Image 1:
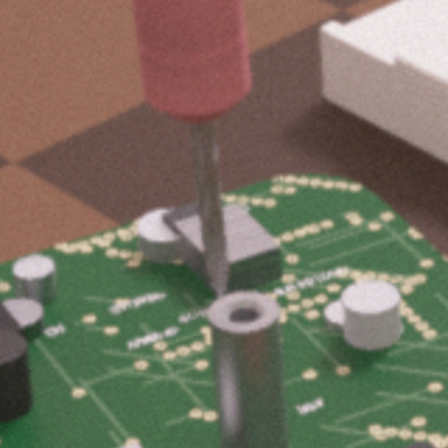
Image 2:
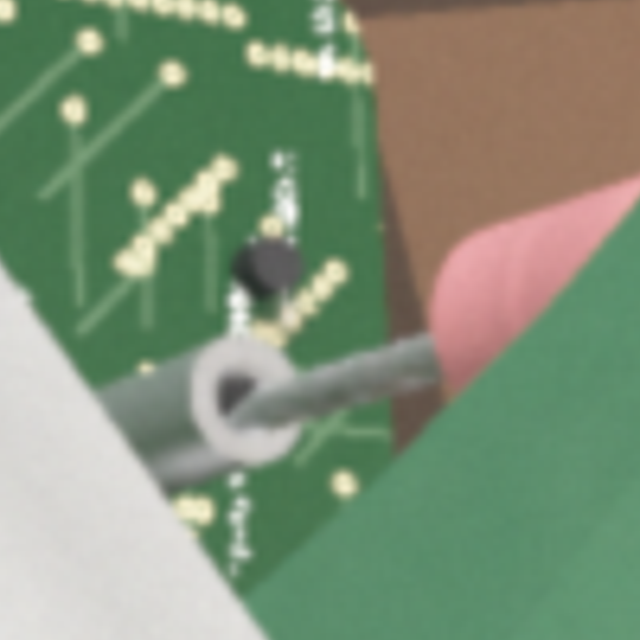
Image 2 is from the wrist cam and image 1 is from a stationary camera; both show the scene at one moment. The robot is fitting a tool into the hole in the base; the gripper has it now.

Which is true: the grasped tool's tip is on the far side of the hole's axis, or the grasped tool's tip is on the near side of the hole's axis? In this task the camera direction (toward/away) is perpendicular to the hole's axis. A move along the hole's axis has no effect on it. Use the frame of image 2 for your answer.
near side
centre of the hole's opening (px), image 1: [243, 311]
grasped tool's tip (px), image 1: [220, 299]
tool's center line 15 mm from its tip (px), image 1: [204, 154]
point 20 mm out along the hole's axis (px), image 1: [228, 112]
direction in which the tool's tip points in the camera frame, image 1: [0.09, 0.89, 0.44]
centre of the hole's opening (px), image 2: [247, 399]
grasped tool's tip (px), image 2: [229, 420]
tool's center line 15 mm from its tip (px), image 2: [423, 361]
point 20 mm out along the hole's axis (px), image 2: [503, 300]
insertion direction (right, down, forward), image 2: [-0.71, 0.26, 0.66]
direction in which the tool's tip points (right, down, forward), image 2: [-0.72, 0.22, 0.65]
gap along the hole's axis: 0.9 mm
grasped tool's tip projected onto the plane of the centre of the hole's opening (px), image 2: [219, 424]
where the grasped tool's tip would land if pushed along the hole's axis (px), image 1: [221, 307]
